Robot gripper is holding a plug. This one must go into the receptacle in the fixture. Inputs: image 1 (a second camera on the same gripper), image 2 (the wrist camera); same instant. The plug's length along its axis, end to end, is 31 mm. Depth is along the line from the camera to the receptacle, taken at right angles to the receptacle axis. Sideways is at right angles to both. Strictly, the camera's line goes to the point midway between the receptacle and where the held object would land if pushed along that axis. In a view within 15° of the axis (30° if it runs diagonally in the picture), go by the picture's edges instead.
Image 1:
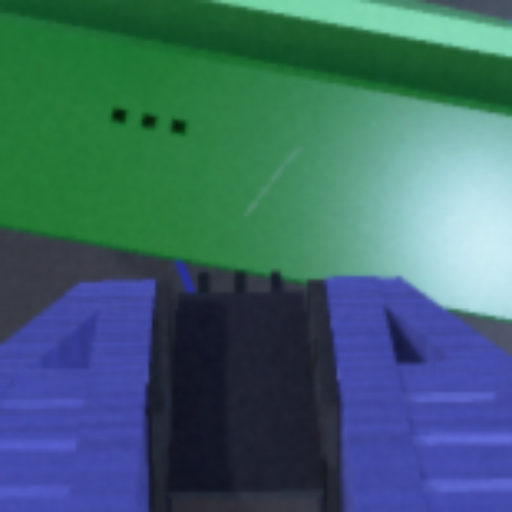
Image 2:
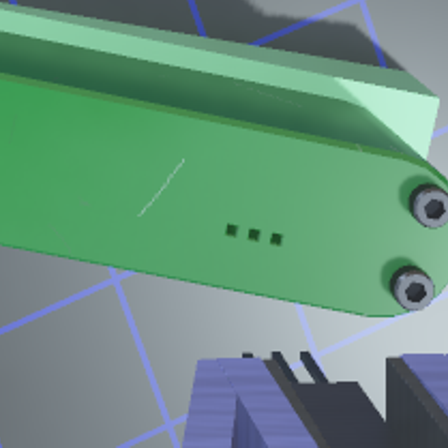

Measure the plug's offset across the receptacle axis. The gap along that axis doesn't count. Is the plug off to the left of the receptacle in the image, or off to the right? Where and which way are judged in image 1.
It's off to the right.
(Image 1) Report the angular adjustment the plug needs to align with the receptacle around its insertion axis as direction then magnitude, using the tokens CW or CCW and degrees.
CW 12
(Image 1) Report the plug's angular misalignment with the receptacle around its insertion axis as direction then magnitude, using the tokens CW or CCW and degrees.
CCW 12
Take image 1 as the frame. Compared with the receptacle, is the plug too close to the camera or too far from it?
Too far
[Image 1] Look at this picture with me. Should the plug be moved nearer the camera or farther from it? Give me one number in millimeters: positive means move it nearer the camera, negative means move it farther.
+2.0 mm
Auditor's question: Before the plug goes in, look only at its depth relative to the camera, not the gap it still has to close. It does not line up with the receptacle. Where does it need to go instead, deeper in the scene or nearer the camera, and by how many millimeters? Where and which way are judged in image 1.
Nearer the camera, 2.0 mm
